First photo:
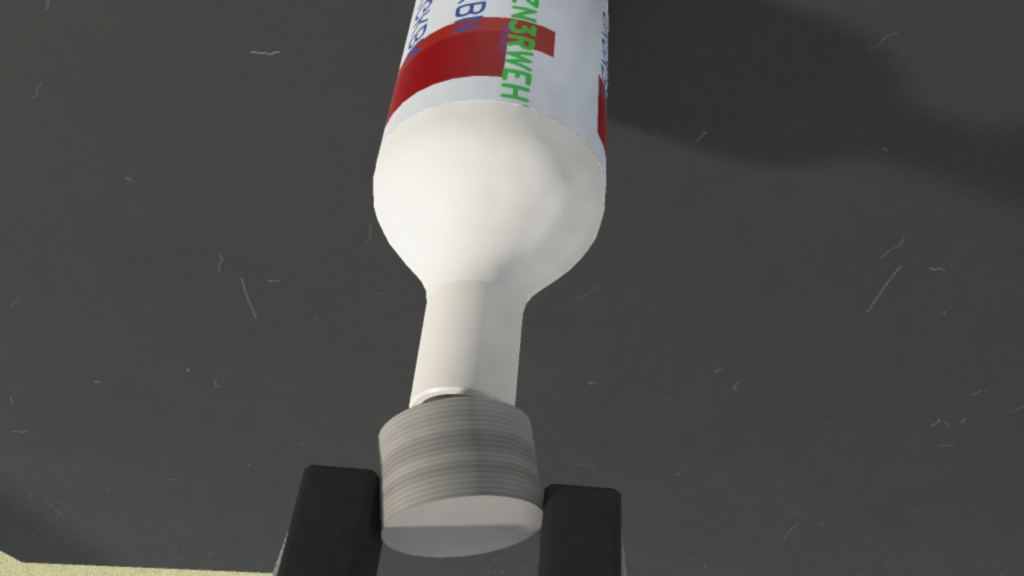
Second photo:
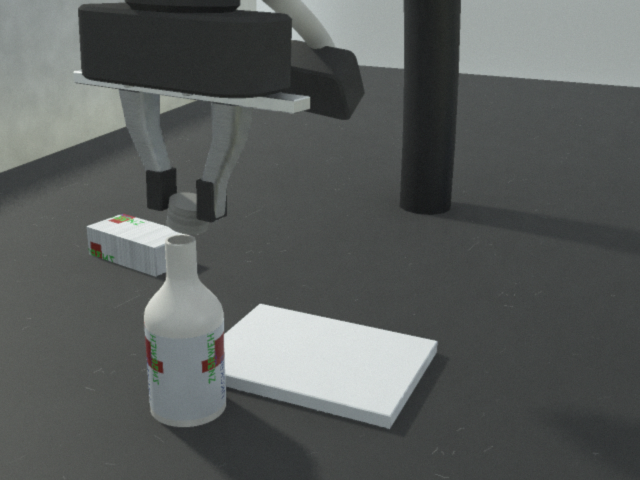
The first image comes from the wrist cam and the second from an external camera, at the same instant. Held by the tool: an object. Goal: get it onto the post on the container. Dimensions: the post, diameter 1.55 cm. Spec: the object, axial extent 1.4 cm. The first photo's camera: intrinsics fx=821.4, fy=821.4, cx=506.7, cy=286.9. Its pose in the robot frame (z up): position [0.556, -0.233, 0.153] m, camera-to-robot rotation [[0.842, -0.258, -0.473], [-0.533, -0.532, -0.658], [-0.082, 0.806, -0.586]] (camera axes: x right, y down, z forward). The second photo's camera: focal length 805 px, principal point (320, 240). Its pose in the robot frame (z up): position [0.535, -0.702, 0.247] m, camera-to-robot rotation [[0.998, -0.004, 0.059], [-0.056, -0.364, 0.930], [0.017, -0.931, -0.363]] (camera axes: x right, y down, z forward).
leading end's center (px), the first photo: (455, 433)
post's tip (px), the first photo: (461, 414)
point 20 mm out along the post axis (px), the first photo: (444, 549)
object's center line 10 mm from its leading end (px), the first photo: (461, 502)
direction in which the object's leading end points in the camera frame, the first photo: [-0.12, -0.80, 0.59]
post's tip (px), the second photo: (180, 239)
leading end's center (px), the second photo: (187, 225)
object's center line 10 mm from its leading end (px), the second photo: (189, 207)
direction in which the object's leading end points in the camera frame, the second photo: [-0.19, 0.88, 0.44]
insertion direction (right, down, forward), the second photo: [-0.02, 0.93, 0.36]
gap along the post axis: 6 mm
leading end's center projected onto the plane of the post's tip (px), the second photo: (187, 236)
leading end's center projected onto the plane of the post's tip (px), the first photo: (460, 395)
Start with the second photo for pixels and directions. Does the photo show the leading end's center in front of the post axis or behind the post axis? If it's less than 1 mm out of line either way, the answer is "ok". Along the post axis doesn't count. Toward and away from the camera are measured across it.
behind
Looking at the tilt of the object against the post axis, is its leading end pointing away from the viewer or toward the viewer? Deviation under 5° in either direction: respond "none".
away
